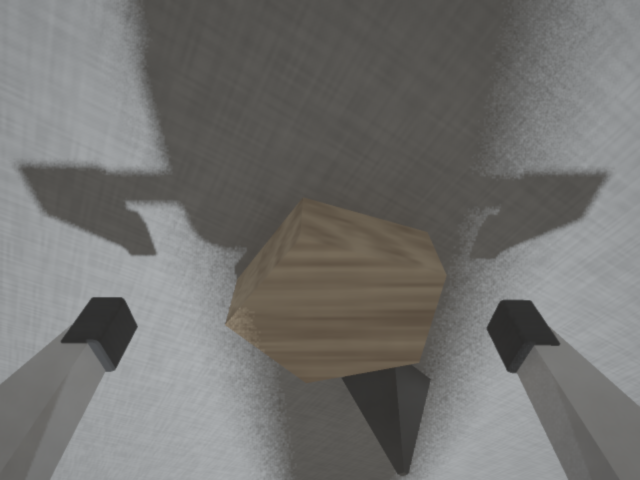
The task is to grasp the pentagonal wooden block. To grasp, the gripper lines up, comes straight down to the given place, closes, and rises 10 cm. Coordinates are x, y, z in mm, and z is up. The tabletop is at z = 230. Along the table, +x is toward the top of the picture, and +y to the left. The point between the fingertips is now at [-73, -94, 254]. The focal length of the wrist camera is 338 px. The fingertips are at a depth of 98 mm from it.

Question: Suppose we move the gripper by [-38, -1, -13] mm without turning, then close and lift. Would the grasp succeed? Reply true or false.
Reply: false

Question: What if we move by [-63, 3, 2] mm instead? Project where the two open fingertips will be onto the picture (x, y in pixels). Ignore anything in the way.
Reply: [175, 421] and [436, 422]
